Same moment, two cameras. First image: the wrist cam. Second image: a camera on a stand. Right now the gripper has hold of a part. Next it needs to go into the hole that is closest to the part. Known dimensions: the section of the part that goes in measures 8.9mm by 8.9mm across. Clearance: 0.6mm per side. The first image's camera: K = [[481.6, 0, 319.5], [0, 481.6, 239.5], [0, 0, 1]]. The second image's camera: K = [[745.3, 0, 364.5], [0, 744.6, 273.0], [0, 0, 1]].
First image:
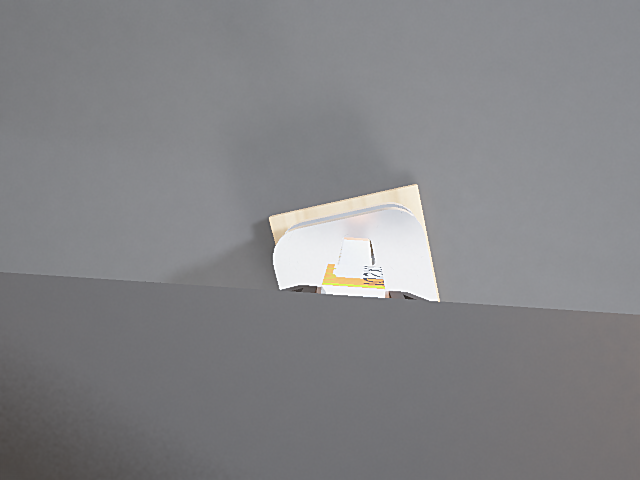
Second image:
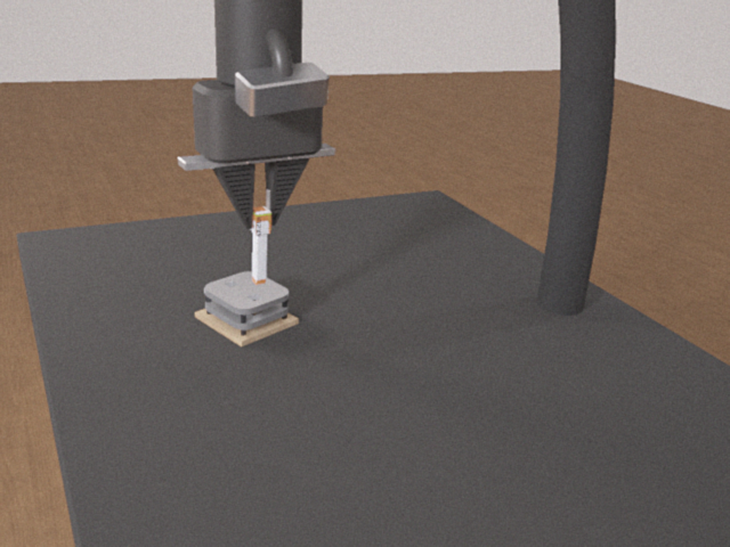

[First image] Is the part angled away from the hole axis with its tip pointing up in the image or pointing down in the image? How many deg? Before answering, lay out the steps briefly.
Tip at x=355, y=251
30 mm back along its center line: x=353, y=274
If it were straight, that would be at x=354, y=277
The difference has a component of 3.0 px up in the image
At about 3.6 px/mm, that's 3.0 / 3.6 = 0.8 mm
Its rear end leans asin(0.8 / 30) = 2° that way, so its tip points down in the image
So: Down, 2°
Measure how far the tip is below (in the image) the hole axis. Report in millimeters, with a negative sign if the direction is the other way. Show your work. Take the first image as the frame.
Tip at x=355, y=251, hole at x=359, y=254
Gap along the axis ≈ 16.6 mm
Pushed straight in, it lands at x=355, y=240
Its miss has a component of 13.5 px up in the image
Scale that way ≈ 2.69 px/mm
Offset = 13.5 / 2.69 = 5.0 mm
So: -5.0
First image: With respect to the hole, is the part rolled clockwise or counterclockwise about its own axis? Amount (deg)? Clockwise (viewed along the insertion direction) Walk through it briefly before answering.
Across its tip, its midline runs from x=341, y=250 to x=368, y=252
Matched to the hole, that would run from x=342, y=253 to x=368, y=248
So it's rolled about 16° clockwise
So: Clockwise, 16°
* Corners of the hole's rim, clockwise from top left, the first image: x=342, y=243, x=370, y=237, x=376, y=264, x=348, y=270
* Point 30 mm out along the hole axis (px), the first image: x=359, y=277
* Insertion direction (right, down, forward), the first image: [0.08, -0.21, 0.97]
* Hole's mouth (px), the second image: x=254, y=297
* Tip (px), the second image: x=259, y=281
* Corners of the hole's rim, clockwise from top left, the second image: x=246, y=296, x=255, y=293, x=263, y=297, x=253, y=301
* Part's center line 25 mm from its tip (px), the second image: x=259, y=254
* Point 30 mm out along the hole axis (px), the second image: x=255, y=265
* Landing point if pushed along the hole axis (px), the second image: x=259, y=299
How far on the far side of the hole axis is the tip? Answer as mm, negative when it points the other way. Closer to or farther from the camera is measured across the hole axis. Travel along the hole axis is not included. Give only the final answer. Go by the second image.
-3.9
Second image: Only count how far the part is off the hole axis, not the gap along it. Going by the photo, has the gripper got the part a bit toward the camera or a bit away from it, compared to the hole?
A bit toward the camera, 3.9 mm.
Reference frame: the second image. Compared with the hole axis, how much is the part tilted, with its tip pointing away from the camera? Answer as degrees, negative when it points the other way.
1
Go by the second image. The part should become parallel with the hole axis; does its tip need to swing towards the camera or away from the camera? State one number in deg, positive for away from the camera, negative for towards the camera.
-1
